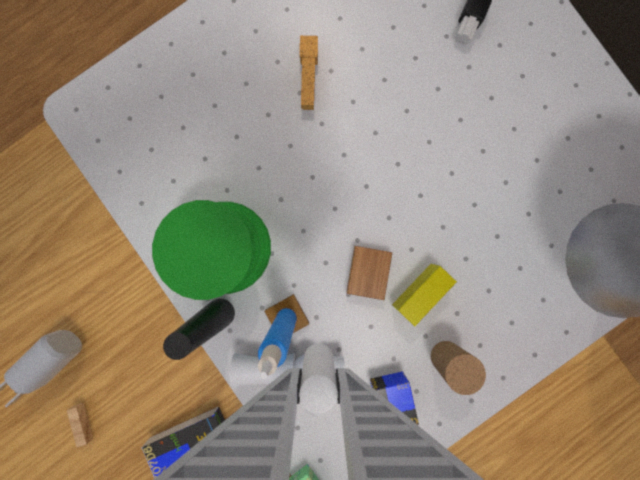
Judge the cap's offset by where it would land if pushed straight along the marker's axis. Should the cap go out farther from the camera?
Yes
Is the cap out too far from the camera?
No
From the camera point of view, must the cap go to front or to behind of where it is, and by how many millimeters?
To behind, 12.8 mm
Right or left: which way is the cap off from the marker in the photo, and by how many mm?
Right, 21.8 mm
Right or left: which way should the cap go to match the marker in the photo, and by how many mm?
Left, 21.8 mm
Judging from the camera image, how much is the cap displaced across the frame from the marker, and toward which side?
21.8 mm toward the right
